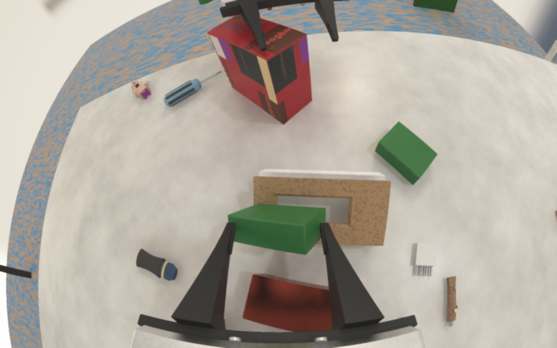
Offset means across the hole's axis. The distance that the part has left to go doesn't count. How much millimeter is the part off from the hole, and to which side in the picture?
13.4 mm to the left
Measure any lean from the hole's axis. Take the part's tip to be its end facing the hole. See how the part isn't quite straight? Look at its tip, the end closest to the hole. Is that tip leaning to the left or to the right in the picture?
Right
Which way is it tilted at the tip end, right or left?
right
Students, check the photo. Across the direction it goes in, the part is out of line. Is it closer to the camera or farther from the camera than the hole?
Farther
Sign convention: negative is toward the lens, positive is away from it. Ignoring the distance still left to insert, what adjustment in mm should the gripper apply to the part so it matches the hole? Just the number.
-7.0
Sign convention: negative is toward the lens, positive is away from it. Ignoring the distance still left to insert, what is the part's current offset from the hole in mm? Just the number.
7.0
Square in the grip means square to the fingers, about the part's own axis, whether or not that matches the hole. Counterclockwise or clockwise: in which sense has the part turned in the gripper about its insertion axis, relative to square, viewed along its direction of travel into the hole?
Counterclockwise
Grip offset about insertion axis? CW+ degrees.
-3°
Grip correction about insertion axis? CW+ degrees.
+3°
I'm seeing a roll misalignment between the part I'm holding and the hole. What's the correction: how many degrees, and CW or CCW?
4° CW
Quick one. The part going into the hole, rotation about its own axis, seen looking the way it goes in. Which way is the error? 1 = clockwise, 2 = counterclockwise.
2
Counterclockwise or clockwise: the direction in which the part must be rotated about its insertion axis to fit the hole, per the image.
clockwise
